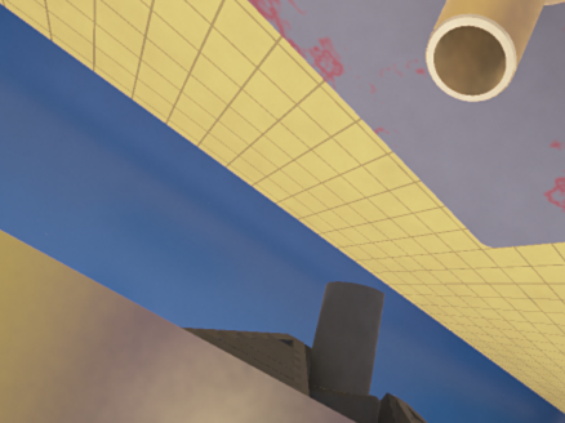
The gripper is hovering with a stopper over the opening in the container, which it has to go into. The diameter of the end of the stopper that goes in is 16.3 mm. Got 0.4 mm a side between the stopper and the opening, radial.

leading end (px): (355, 290)
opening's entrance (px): (468, 63)
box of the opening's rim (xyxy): [433, 25, 506, 95]
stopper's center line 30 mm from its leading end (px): (333, 407)
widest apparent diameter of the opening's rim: 74 px
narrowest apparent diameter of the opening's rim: 69 px
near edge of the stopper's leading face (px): (358, 283)
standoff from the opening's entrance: 55.6 mm
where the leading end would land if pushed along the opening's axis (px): (437, 106)

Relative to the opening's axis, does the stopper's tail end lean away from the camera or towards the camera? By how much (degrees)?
away, 2°

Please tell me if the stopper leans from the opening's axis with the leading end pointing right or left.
left

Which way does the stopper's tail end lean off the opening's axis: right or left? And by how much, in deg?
right, 13°

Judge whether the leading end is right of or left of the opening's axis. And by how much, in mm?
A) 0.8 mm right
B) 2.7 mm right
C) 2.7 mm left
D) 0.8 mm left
C

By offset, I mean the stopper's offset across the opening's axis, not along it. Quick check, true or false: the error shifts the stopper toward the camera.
False
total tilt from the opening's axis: 13°
